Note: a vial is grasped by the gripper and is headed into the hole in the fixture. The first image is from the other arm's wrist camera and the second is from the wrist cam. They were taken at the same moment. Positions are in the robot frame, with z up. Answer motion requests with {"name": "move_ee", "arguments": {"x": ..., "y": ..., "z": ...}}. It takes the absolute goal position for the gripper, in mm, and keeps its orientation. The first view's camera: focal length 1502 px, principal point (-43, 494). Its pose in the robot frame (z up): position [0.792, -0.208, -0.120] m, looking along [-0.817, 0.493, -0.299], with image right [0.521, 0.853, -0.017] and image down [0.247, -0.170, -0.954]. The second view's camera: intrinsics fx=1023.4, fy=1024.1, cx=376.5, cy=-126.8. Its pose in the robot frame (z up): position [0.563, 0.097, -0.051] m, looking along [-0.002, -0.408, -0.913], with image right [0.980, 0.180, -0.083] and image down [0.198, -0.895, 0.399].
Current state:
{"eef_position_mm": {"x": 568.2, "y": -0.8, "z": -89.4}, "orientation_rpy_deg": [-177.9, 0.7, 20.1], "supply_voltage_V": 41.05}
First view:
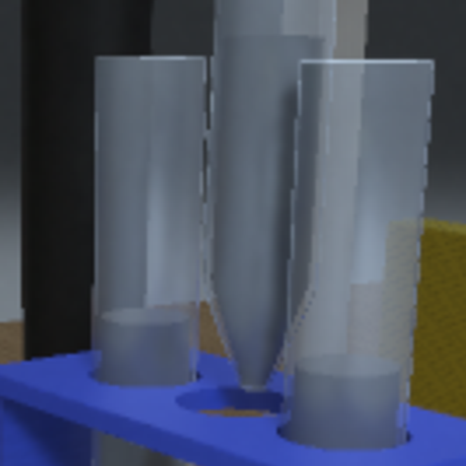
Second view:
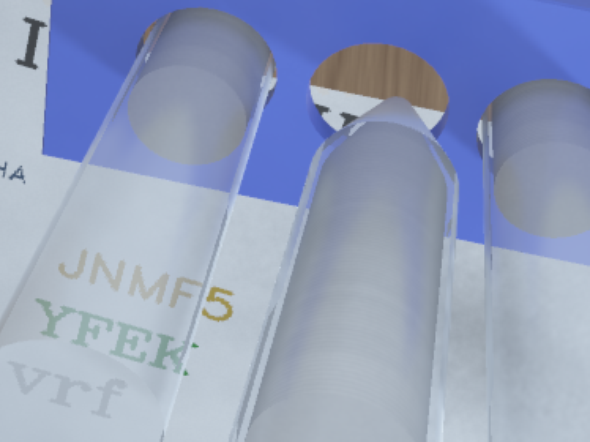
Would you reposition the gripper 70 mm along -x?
{"name": "move_ee", "arguments": {"x": 498.2, "y": -0.8, "z": -89.4}}
